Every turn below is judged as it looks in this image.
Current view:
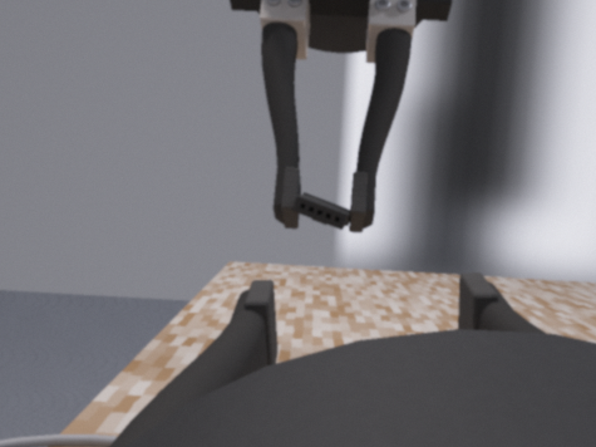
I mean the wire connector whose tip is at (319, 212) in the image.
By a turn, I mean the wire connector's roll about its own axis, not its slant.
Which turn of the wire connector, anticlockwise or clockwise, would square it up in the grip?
anticlockwise
